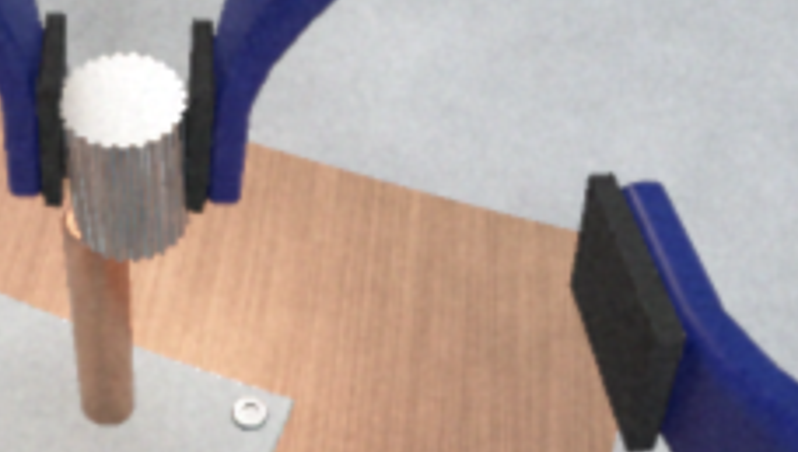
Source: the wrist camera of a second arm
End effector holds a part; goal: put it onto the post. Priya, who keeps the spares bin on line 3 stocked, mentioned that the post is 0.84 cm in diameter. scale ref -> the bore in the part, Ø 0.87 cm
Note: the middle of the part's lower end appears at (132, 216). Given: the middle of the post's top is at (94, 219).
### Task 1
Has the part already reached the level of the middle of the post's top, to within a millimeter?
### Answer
yes

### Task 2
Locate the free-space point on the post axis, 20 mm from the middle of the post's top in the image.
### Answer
(88, 112)

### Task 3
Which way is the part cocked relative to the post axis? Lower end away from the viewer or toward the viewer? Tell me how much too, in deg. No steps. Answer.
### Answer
0°

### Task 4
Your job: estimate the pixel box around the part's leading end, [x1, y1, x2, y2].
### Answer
[78, 175, 186, 259]

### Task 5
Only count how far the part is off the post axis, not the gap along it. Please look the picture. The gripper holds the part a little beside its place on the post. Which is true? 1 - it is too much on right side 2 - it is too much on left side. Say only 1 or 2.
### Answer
1

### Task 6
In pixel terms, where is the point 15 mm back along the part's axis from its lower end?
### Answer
(124, 138)

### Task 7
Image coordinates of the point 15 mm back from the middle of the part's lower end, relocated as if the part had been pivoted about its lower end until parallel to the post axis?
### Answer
(130, 138)

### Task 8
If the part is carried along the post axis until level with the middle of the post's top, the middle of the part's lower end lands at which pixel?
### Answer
(132, 218)
